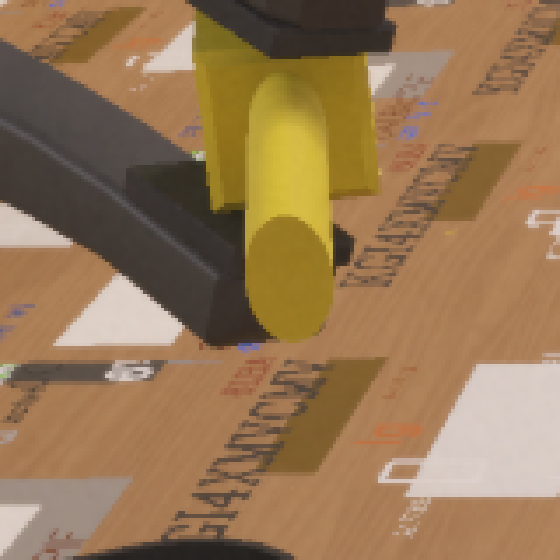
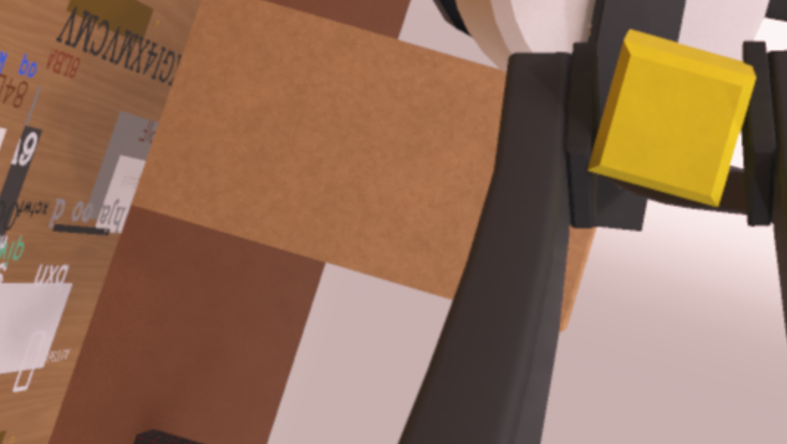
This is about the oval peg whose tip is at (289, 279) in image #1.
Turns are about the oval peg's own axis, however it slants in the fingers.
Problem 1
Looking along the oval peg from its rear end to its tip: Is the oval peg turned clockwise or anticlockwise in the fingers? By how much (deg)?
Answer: Clockwise, 16°
